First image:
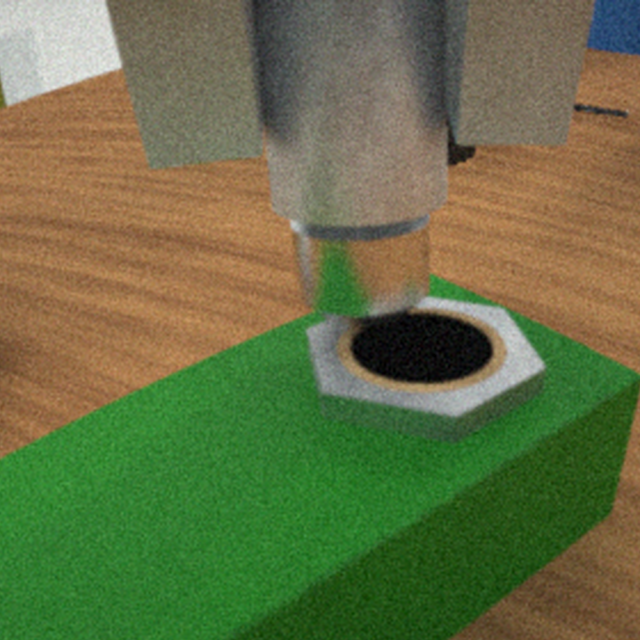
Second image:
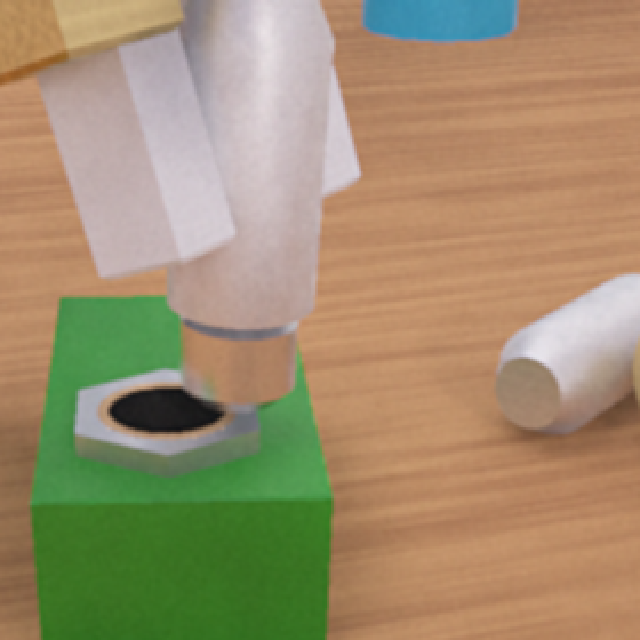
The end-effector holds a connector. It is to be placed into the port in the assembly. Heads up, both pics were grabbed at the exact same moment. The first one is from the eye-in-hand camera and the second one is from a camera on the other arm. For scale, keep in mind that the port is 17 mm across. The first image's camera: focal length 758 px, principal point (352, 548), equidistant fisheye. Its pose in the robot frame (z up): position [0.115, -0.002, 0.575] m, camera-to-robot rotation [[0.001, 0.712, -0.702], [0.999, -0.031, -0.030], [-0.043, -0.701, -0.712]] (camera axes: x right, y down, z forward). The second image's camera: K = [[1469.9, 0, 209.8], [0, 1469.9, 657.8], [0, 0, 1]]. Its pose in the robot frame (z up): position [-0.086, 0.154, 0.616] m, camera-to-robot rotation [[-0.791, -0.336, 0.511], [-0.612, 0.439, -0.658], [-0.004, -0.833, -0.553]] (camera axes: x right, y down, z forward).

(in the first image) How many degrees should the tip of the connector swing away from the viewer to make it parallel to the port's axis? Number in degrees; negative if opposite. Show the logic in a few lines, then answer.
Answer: If it were straight, the connector would be seen about 63° from end-on
It's seen about 65° from end-on
Its tail end leans 65 - 63 = 2° away from the viewer, so its tip points toward the viewer
So: 2
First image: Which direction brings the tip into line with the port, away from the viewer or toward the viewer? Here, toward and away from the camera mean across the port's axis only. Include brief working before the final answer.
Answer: The first image: tip at (364, 305), port at (422, 345)
The second image: tip at (236, 395), port at (167, 409)
Let g be the gap along the axis, d the offset away from the first image's camera, and s the offset to the right in the first image
s ≈ -6.9 mm
In the first image it looks 5.0 mm out along the axis: 0.86 g + 0.5 d + 0.02 s = 5.0
In the second image it looks 1.8 mm out along the axis: 0.91 g - 0.27 d - 0.3 s = 1.8
Solving: g = 1.8 mm, d = 7.1 mm
So: toward
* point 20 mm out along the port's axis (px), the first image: (422, 184)
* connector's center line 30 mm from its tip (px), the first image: (351, 64)
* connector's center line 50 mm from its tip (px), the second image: (253, 19)
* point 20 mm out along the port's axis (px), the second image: (164, 272)
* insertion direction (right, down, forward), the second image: [0.00, 0.83, 0.55]
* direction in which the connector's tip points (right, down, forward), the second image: [-0.03, 0.82, 0.57]
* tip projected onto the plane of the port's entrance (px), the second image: (236, 407)
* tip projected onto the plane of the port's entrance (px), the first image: (364, 318)
